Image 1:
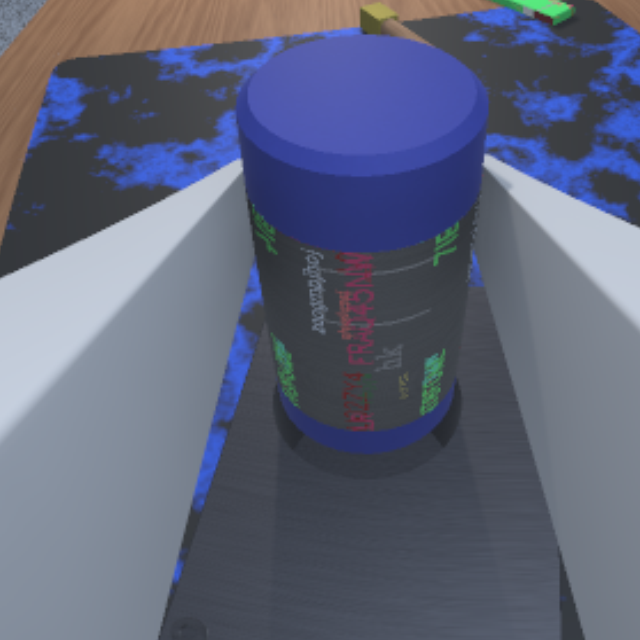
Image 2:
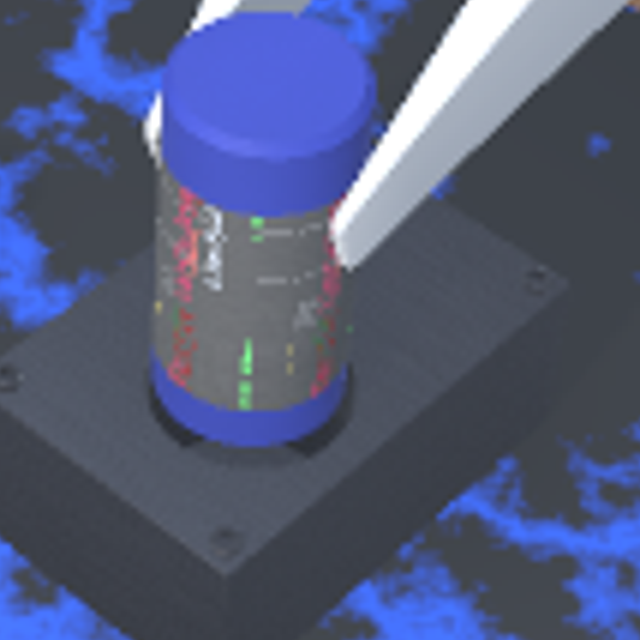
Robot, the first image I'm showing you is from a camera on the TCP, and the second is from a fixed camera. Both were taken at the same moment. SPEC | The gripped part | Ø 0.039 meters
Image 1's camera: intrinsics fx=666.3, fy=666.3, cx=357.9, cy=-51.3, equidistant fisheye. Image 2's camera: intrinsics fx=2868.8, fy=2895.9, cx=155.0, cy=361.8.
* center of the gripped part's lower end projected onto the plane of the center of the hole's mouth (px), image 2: (247, 391)
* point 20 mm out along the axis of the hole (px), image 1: (366, 351)
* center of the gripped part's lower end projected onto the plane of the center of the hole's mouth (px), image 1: (366, 394)
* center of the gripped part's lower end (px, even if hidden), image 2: (248, 378)
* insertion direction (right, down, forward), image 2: [-0.03, 0.67, 0.74]
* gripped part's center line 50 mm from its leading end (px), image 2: (261, 200)
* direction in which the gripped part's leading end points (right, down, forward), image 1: [0.02, 0.94, 0.33]
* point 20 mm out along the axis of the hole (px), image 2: (256, 319)
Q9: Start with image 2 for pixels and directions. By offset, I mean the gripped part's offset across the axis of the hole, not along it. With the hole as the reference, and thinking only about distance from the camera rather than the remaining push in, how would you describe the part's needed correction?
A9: Further from the camera
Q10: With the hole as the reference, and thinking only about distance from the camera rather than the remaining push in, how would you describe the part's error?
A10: Closer to the camera than the target
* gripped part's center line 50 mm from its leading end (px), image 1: (364, 235)
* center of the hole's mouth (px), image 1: (367, 399)
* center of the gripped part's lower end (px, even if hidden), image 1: (366, 385)
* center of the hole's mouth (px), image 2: (251, 387)
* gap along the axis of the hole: 3.9 mm
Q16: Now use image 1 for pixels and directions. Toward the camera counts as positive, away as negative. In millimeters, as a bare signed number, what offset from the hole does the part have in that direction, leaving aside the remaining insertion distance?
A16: -1.5
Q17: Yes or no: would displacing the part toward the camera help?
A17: Yes
